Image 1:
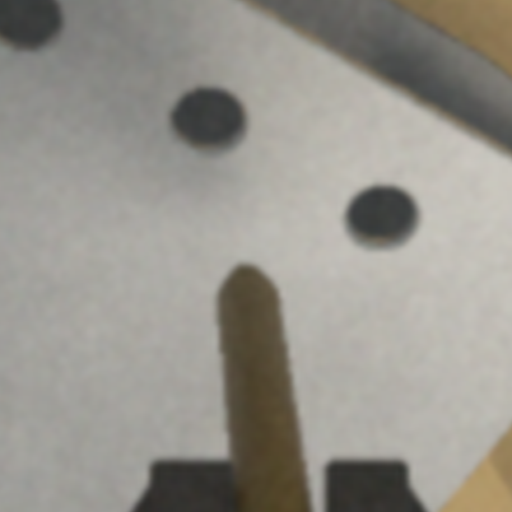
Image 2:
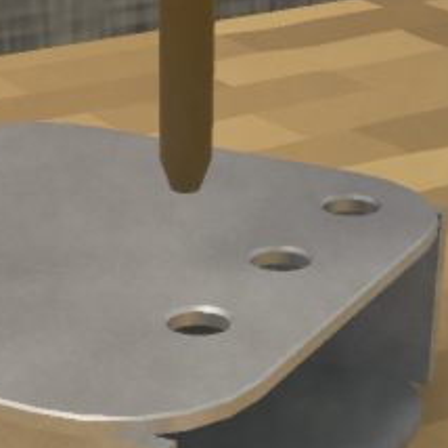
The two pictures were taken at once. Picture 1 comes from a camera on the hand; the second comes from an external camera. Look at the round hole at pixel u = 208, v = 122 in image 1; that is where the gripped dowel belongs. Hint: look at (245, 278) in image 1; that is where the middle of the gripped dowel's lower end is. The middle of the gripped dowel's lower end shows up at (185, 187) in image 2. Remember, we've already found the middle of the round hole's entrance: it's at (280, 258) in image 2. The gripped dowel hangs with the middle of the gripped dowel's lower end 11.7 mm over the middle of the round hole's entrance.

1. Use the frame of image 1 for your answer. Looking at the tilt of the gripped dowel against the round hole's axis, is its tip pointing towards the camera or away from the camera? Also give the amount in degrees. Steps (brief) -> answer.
If it were straight, the gripped dowel would be seen about 32° from end-on
It's seen about 32° from end-on
Its tail end leans 32 - 32 = 0°
So: 0°
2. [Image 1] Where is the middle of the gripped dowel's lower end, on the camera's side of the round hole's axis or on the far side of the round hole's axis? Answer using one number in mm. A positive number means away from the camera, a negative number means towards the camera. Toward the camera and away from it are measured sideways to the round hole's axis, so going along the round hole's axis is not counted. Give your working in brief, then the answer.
Image 1: tip at (245, 278), round hole at (208, 122)
Image 2: tip at (185, 187), round hole at (280, 258)
Let g be the gap along the axis, d the offset away from image 1's camera, and s the offset to the right in image 1
s ≈ 4.0 mm
In image 1 it looks 17.2 mm out along the axis: 0.44 g + 0.9 d - 0.02 s = 17.2
In image 2 it looks 8.8 mm out along the axis: 0.93 g - 0.05 d - 0.36 s = 8.8
Solving: g = 11.7 mm, d = 13.5 mm
So: 13.5
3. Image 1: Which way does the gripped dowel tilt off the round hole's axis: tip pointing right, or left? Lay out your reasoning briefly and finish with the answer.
Tip at (245, 278)
30 mm back along its center line: (266, 451)
If it were straight, that would be at (250, 453)
The difference has a component of 15.8 px right
At about 10.81 px/mm, that's 15.8 / 10.81 = 1.5 mm
Its tail end leans asin(1.5 / 30) = 3° that way, so its tip points left
So: Left
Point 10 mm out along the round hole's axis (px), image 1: (207, 163)
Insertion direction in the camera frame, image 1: [-0.04, -0.40, 0.92]
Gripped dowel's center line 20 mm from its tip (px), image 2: (186, 36)
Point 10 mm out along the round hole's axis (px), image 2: (282, 187)
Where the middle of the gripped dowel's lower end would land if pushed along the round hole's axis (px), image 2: (184, 271)
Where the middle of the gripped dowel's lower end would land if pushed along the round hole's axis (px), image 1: (243, 224)
